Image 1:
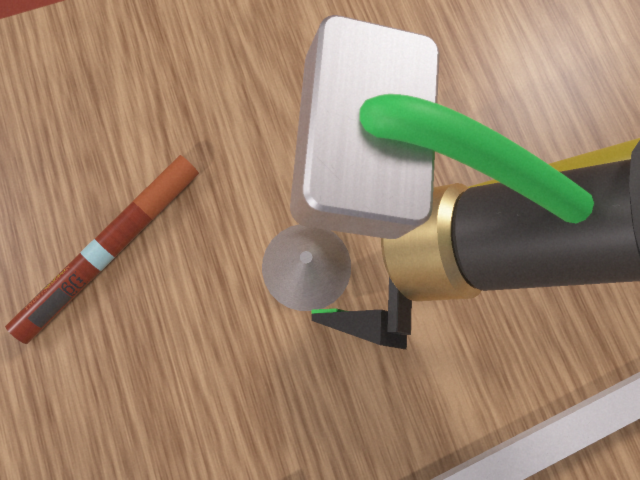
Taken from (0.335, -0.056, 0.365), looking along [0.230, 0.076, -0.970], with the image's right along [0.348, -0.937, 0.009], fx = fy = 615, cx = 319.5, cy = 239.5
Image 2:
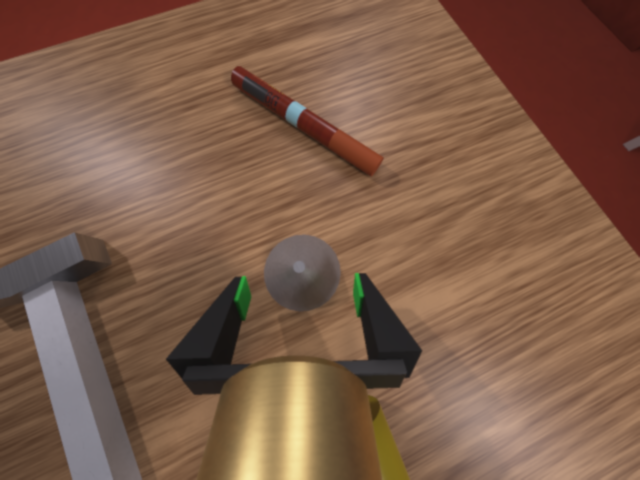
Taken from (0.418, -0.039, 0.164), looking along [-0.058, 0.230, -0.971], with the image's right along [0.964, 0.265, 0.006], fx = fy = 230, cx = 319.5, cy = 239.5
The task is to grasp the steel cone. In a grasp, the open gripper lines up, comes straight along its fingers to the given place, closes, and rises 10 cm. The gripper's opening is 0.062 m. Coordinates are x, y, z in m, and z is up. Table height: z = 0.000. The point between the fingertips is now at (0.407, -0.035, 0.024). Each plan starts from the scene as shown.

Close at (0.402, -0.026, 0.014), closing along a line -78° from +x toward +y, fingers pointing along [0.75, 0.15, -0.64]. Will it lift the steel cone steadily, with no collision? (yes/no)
no

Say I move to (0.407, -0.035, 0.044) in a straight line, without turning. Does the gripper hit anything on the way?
No.

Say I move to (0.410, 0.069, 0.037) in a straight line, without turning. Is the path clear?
Yes.

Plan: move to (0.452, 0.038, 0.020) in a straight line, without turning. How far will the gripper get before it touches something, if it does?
About 0.024 m
